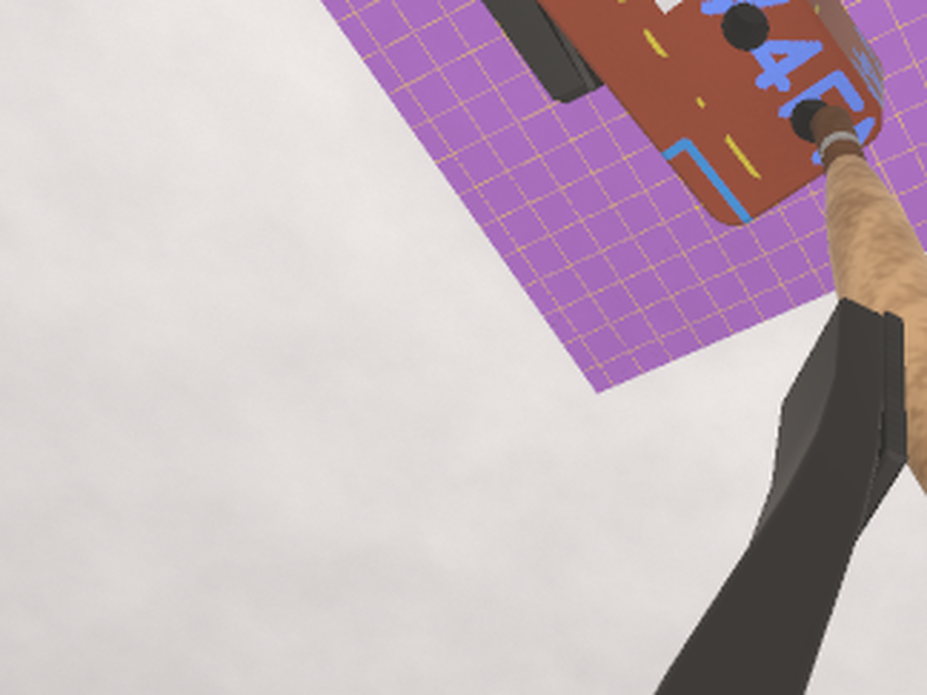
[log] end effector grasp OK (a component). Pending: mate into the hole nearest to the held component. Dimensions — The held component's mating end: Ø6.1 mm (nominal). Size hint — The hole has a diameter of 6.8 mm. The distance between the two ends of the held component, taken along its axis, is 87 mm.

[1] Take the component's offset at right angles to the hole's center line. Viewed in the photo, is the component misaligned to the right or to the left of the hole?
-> Right
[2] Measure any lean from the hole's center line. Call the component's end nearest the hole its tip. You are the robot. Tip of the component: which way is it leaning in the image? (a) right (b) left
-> b
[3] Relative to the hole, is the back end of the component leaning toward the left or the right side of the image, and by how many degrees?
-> Toward the right side, 11 degrees
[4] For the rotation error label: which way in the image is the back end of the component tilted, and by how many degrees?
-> Right, 11°
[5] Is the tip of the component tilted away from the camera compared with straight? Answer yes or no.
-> no
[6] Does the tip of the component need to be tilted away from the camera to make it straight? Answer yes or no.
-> yes
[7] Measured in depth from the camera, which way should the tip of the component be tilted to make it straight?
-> Away from the camera
